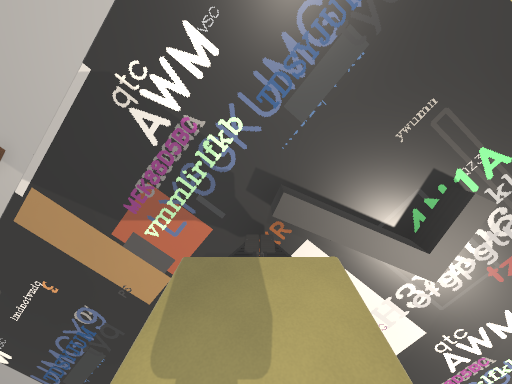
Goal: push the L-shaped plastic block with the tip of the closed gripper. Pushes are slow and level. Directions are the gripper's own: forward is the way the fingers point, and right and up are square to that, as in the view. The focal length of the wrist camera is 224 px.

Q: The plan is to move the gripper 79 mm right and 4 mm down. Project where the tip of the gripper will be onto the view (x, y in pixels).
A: (360, 244)

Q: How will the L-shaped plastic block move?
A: It slides along with almost no turn.

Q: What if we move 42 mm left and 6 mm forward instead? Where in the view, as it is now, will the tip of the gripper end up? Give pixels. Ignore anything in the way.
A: (208, 237)
